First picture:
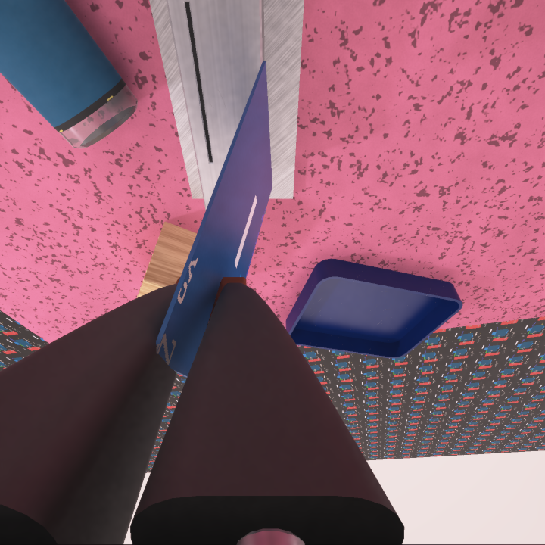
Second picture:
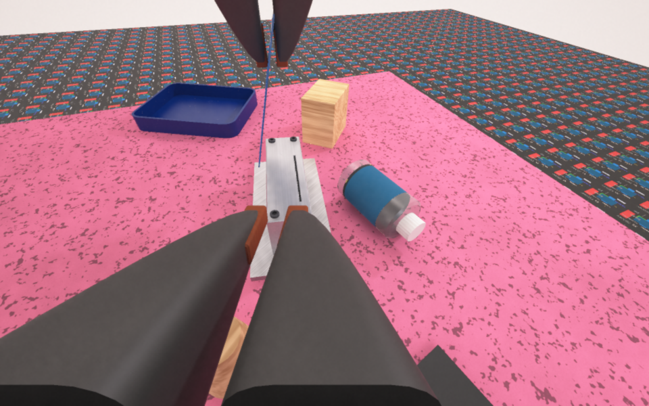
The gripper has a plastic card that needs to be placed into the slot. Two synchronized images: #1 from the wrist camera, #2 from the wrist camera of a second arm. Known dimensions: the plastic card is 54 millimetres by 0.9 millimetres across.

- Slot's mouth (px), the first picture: [200, 95]
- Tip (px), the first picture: [268, 136]
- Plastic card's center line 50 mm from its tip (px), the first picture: [230, 256]
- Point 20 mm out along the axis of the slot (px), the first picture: [191, 117]
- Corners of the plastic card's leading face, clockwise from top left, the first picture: [263, 65], [266, 65], [272, 184], [270, 183]
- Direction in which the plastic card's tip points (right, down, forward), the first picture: [0.22, -0.89, 0.40]
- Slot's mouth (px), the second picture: [297, 176]
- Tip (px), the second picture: [259, 154]
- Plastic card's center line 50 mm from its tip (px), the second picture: [266, 80]
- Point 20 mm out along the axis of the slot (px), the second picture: [295, 154]
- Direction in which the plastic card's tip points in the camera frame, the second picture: [-0.20, 0.88, 0.43]
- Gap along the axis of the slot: 0.0164 m
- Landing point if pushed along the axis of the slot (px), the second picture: [263, 172]
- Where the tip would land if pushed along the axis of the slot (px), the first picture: [269, 117]
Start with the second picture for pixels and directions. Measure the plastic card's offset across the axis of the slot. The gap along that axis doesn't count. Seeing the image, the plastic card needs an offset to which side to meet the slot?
The right
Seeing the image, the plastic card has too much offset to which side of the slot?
The left
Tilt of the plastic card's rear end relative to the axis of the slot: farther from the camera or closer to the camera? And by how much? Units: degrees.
Farther, 17.4°
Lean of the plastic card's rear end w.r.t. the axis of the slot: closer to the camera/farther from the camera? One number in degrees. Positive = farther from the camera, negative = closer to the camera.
17.4
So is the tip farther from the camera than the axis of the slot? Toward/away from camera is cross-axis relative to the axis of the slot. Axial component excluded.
Yes
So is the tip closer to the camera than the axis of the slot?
No
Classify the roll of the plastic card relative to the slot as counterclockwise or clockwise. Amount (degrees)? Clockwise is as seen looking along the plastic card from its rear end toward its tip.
0.0°
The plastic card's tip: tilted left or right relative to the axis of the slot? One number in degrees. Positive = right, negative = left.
-13.6
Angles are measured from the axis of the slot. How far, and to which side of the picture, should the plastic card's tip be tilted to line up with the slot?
13.6° to the right
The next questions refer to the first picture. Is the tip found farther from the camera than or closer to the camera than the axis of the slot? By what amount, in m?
Farther, 0.0005 m
